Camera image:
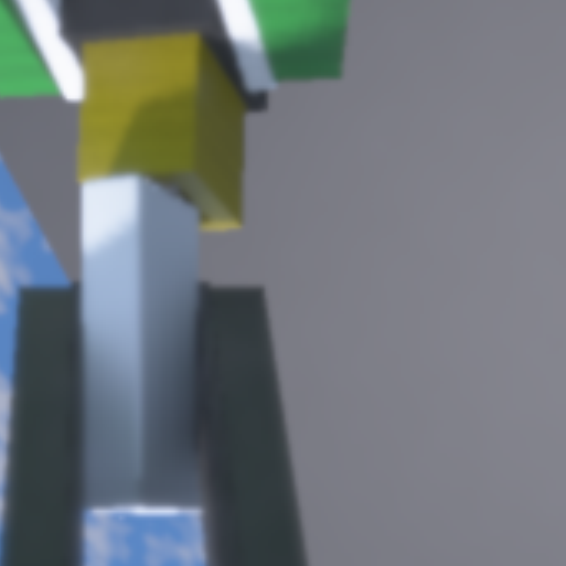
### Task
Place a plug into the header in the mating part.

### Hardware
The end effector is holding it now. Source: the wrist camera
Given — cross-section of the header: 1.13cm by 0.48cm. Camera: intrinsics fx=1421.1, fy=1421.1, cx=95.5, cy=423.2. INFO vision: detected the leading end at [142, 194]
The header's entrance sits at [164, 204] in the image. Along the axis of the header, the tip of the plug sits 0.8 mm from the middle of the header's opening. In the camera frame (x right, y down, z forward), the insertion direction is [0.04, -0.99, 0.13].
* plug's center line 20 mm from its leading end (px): [143, 472]
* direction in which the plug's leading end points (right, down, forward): [0.00, -1.00, 0.08]
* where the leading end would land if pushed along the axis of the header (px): [142, 183]

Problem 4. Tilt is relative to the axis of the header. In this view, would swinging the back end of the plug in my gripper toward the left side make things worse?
No

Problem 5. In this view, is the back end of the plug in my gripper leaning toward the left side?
No

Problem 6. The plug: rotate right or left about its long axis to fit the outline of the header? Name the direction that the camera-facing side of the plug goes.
right

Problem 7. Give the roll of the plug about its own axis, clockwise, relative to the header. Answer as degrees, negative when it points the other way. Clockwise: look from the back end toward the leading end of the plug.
-7

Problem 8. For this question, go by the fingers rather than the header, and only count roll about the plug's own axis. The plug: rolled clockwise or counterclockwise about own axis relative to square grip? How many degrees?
counterclockwise, 26°

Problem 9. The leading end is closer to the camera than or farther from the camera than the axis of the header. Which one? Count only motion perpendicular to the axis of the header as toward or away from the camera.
closer

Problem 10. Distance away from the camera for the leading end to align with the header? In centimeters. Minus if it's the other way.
0.52
